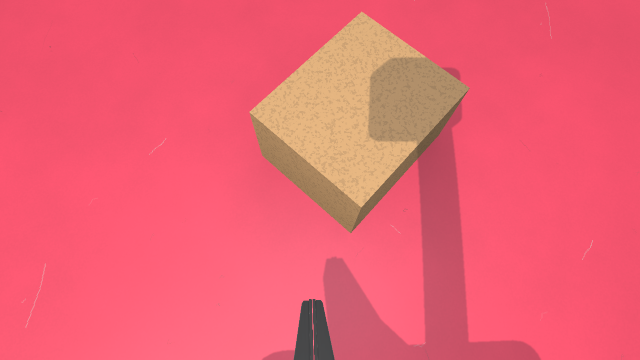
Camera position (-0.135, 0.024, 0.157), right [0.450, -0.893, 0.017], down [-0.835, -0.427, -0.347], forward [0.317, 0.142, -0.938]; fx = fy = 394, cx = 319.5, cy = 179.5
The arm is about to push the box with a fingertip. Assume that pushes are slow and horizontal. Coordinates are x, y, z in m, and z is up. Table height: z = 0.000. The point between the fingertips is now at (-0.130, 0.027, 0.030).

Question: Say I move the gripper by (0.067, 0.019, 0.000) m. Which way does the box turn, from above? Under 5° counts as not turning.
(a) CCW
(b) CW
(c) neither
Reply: c

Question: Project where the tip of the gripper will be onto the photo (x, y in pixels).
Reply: (349, 112)
